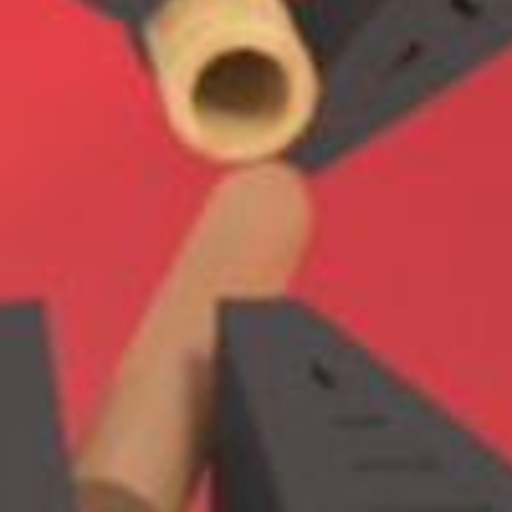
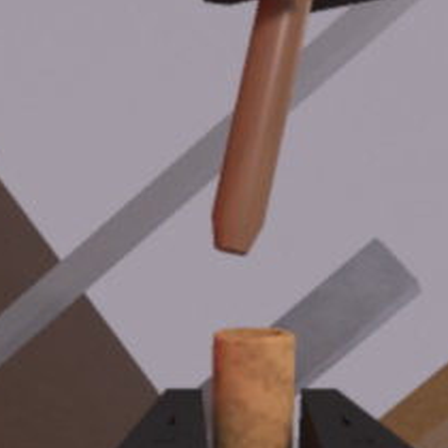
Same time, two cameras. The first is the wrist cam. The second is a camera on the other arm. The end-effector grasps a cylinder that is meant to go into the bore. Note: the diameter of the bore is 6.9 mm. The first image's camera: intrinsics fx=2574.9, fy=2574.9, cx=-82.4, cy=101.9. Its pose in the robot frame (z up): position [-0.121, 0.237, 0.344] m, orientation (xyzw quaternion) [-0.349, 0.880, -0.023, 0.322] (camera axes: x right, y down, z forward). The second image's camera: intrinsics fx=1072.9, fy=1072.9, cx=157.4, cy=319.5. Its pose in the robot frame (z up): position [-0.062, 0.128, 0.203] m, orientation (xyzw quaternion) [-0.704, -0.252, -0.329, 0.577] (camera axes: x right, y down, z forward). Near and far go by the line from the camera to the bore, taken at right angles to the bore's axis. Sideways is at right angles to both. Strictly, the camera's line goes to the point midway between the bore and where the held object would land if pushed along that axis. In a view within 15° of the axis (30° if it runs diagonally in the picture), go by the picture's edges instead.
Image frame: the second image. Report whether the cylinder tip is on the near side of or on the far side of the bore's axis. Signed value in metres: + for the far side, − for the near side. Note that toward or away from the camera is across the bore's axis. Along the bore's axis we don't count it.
0.0017
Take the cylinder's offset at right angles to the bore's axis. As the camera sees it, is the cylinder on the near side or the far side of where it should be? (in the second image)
the far side
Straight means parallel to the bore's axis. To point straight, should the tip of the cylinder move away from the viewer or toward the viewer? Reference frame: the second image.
away
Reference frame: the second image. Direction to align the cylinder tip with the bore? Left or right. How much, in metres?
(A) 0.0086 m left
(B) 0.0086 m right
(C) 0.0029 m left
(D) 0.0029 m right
D
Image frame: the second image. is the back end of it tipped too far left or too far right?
right
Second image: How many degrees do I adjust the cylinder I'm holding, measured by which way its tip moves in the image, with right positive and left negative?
11°
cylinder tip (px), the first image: (270, 192)
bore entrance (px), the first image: (241, 94)
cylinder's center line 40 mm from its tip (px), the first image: (127, 488)
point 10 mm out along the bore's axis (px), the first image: (260, 146)
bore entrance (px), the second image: (253, 332)
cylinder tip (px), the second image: (230, 251)
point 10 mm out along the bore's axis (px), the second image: (254, 250)
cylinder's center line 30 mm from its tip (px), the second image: (281, 18)
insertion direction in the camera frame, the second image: [0.00, 0.99, 0.14]
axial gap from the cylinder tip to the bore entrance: 0.0098 m
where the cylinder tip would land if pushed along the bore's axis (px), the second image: (229, 330)
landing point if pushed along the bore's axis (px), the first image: (251, 140)
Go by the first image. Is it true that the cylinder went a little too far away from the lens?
Yes
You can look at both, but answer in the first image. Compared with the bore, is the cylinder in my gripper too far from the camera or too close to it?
It's too far from the camera.
